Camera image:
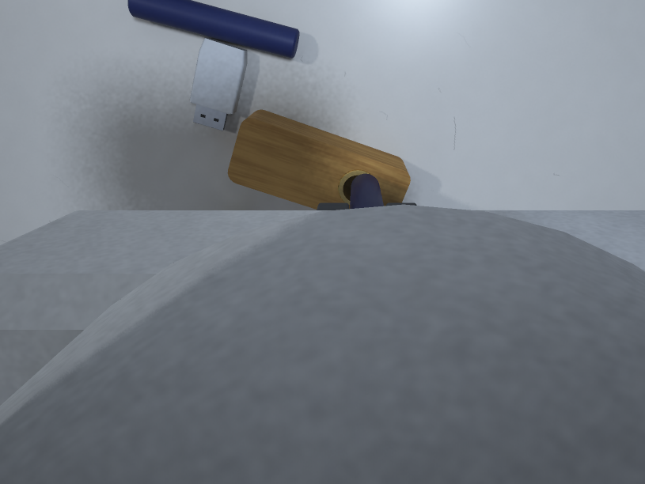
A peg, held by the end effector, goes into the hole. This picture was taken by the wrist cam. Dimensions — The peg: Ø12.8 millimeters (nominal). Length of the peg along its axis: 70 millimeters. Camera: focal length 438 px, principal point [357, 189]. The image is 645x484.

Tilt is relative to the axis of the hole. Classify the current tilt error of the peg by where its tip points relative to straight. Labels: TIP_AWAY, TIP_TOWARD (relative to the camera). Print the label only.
TIP_AWAY
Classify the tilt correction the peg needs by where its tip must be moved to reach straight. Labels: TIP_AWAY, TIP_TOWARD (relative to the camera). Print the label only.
TIP_TOWARD
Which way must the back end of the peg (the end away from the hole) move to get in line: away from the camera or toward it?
Away from the camera
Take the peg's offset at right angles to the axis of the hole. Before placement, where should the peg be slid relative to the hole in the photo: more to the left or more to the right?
It should be slid more to the left.
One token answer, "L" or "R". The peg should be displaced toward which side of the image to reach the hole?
L
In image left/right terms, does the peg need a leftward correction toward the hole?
Yes
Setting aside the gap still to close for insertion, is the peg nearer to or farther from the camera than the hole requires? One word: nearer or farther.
nearer
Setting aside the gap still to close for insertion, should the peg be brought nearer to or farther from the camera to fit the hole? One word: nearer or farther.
farther
